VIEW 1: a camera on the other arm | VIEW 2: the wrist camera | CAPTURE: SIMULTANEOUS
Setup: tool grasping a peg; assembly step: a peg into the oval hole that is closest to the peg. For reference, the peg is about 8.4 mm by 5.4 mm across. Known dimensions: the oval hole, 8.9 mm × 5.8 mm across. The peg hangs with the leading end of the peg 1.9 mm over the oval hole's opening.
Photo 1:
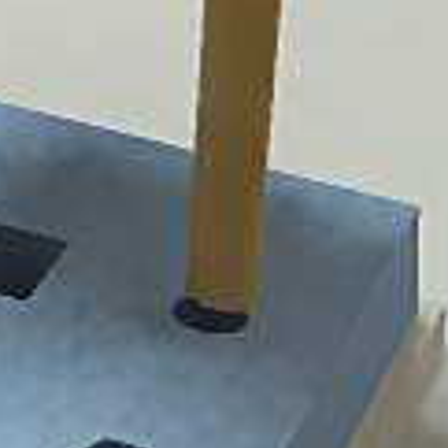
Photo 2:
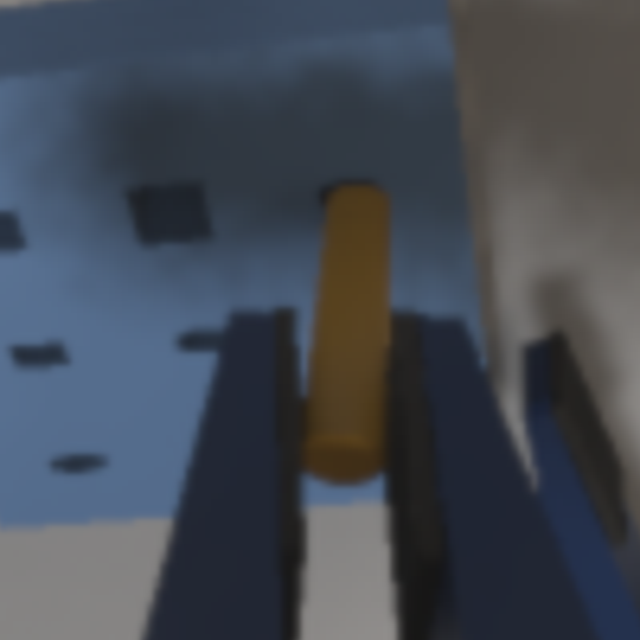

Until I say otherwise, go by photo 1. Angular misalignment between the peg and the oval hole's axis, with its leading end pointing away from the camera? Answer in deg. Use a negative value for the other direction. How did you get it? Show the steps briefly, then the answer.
If it were straight, the peg would be seen about 47° from end-on
It's seen about 66° from end-on
Its back end leans 66 - 47 = 19° further from the camera, so its leading end points nearer to the camera
=> -19
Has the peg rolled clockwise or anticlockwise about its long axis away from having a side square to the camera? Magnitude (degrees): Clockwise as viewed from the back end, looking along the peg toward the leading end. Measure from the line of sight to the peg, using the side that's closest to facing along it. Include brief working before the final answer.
Across its leading end, its midline runs from [193, 291] to [247, 311]
Square to the camera, that would run from [186, 298] to [253, 304]
So it's rolled about 33° clockwise
=> 33° clockwise
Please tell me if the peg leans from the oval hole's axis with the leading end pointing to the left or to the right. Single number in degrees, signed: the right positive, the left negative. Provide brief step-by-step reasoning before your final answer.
Leading end at [220, 301]
30 mm back along its center line: [240, 29]
If it were straight, that would be at [197, 71]
The difference has a component of 48.5 px to the right
At about 10.3 px/mm, that's 48.5 / 10.3 = 4.7 mm
Its back end leans asin(4.7 / 30) = 9° that way, so its leading end points to the left
=> -9
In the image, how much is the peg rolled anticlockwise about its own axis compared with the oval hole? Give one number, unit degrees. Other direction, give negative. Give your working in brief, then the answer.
Across its leading end, its midline runs from [193, 291] to [247, 311]
Matched to the oval hole, that would run from [189, 293] to [250, 309]
So it's rolled about 11° clockwise
=> -11
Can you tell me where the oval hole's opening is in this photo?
[210, 314]
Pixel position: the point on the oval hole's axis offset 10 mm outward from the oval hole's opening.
[202, 244]
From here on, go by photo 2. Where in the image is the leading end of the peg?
[359, 201]
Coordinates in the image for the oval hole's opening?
[351, 195]
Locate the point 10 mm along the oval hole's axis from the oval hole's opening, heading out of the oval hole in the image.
[352, 245]
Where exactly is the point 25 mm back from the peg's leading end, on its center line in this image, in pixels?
[354, 276]
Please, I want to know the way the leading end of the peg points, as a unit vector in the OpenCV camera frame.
[0.13, -0.35, 0.93]
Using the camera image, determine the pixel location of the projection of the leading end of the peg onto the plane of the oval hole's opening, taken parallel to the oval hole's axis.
[359, 192]
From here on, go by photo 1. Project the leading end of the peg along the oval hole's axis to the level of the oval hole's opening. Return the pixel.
[221, 314]
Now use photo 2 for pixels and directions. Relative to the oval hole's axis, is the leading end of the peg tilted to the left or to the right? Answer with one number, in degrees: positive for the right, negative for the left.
2
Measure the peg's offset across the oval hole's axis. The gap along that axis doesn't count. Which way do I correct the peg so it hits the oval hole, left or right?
left
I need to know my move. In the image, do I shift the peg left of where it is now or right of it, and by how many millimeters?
Left of it, 1.1 mm
